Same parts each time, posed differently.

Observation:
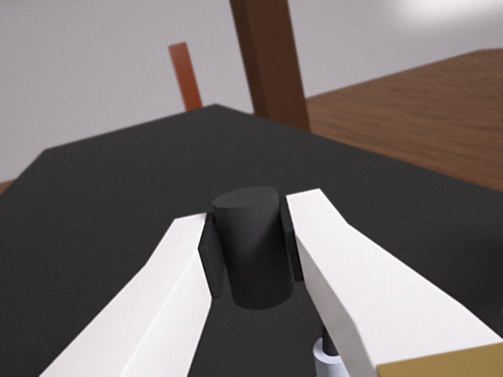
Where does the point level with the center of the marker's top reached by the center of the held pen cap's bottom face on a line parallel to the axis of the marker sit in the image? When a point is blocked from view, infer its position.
x=271, y=325
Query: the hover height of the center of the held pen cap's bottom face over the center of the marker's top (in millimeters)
11.7 mm

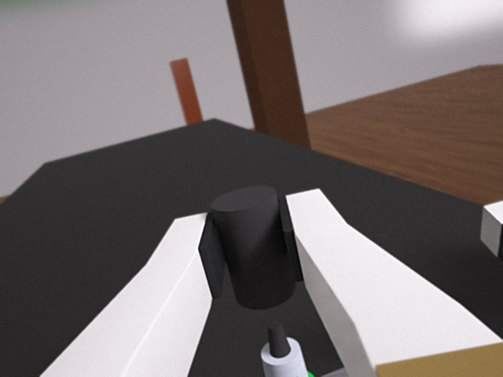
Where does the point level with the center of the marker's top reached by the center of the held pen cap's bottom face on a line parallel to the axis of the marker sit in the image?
x=274, y=324
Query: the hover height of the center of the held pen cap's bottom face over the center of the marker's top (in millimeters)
11.8 mm

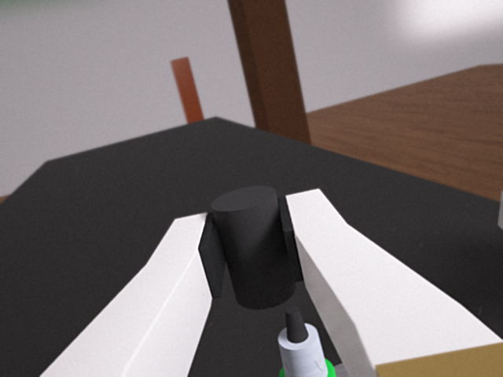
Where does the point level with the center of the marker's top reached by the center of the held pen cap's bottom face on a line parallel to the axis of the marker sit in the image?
x=271, y=313
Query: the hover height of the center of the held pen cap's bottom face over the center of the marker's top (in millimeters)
7.9 mm

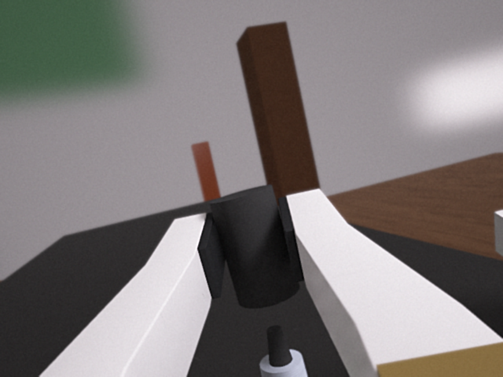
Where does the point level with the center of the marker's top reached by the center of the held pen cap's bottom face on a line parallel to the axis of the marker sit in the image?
x=275, y=324
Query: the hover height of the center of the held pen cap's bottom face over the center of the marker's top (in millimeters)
9.1 mm
